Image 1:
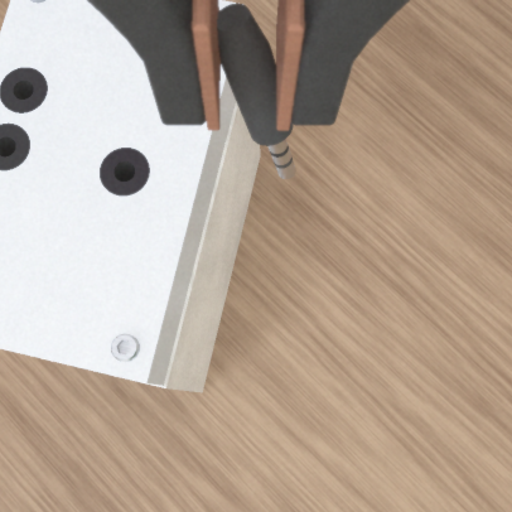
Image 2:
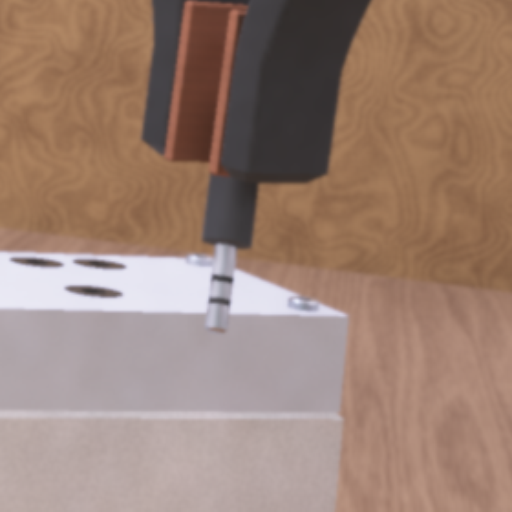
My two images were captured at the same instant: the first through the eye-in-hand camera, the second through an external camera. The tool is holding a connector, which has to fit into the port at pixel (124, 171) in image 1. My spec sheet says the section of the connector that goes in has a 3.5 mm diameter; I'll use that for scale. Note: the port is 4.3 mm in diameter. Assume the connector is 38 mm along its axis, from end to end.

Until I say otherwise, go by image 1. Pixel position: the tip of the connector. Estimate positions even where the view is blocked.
(287, 173)
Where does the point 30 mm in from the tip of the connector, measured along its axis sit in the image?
(247, 59)
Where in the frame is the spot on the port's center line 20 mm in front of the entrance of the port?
(93, 126)
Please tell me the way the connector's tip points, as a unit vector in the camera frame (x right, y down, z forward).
[0.26, 0.38, 0.89]
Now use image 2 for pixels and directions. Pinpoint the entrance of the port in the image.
(93, 291)
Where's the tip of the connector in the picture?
(215, 332)
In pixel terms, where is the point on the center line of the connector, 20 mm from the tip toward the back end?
(231, 206)
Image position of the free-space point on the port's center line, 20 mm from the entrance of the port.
(104, 174)
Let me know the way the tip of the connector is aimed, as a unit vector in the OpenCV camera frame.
[-0.17, 0.94, -0.28]
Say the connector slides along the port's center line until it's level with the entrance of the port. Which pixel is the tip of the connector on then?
(215, 335)
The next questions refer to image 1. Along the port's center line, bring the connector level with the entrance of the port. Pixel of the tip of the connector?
(287, 174)
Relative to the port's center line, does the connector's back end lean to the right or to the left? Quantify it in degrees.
left, 7°
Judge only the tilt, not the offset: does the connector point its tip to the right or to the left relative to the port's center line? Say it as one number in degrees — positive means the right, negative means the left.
7
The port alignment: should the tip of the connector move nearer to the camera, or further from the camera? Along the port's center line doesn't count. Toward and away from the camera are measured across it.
further
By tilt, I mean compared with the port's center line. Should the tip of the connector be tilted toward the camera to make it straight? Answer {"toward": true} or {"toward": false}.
{"toward": false}
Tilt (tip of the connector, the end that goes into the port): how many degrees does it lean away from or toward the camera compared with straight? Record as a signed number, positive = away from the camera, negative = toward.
-17°
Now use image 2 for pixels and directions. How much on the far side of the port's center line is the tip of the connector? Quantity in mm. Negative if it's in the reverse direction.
-25.5
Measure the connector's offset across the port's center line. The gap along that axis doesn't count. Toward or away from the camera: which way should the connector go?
Away from the camera
